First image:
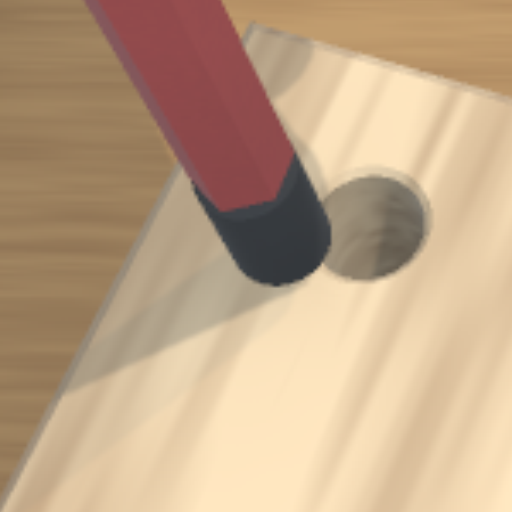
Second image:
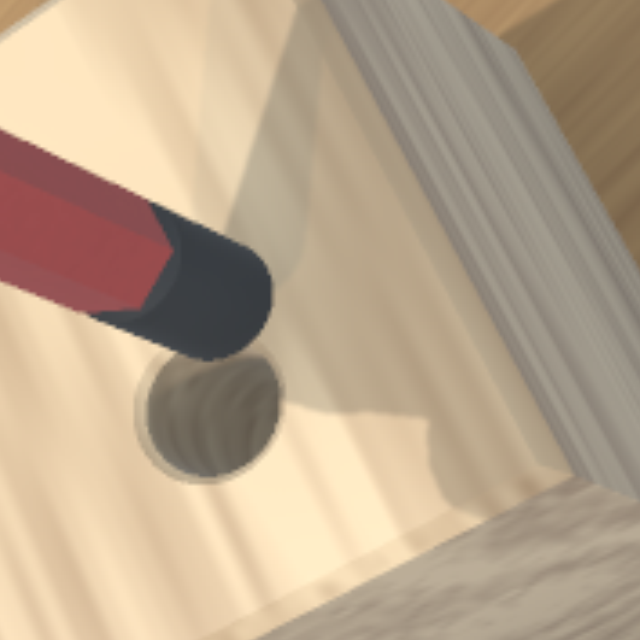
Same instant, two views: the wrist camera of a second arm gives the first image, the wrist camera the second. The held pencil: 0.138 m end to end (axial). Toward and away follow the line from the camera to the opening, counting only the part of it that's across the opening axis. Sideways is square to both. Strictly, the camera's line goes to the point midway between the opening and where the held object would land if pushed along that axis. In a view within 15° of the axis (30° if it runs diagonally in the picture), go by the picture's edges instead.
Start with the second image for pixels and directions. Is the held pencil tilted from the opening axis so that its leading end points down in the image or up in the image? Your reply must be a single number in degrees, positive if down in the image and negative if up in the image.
1
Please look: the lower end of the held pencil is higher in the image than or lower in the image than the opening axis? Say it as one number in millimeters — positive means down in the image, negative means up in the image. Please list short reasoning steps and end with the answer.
Leading end at (222, 304), opening at (208, 405)
Gap along the axis ≈ 2.4 mm
Pushed straight in, it lands at (238, 311)
Its miss has a component of 99.6 px up in the image
Scale that way ≈ 16.49 px/mm
Offset = 99.6 / 16.49 = 6.0 mm
Final answer: -6.0
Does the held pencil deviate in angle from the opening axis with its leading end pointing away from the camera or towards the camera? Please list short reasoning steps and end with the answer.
If it were straight, the held pencil would be seen about 27° from end-on
It's seen about 29° from end-on
Its tail end leans 29 - 27 = 2° away from the camera, so its leading end points towards the camera
Final answer: Towards
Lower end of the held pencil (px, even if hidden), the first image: (284, 244)
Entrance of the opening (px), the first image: (366, 224)
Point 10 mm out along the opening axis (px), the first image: (341, 162)
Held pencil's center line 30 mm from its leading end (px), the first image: (181, 52)
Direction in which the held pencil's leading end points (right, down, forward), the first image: [0.03, 0.47, 0.88]
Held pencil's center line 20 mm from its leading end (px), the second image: (59, 232)
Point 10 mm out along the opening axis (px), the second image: (135, 380)
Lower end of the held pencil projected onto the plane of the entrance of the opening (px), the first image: (291, 258)
